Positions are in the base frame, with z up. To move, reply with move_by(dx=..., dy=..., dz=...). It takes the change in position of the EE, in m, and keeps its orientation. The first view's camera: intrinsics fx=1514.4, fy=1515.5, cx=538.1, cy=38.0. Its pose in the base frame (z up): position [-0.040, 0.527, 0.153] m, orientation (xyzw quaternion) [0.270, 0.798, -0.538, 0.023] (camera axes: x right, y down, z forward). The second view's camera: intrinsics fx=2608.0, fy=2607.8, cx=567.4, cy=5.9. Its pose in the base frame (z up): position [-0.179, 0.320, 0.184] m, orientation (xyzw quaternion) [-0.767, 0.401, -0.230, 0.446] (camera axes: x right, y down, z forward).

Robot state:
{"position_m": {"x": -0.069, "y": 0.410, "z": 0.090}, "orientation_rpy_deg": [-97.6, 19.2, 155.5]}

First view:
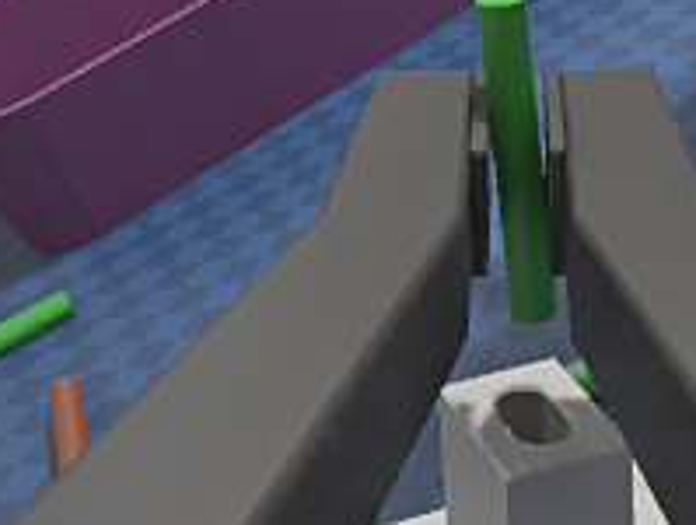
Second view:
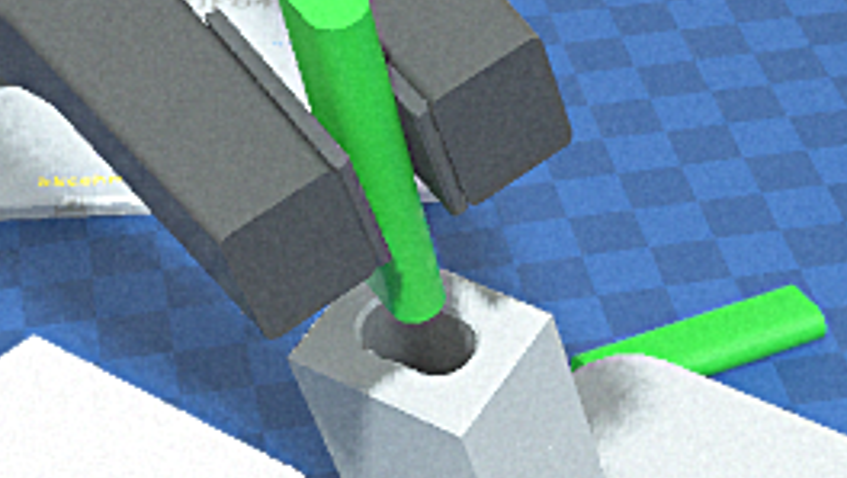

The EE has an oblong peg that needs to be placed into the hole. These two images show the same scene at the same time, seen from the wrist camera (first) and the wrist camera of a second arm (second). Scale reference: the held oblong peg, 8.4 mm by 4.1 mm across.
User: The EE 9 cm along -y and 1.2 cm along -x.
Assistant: move_by(dx=-0.012, dy=-0.090, dz=0.000)
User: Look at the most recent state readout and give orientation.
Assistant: [-97.6, 19.2, 155.5]
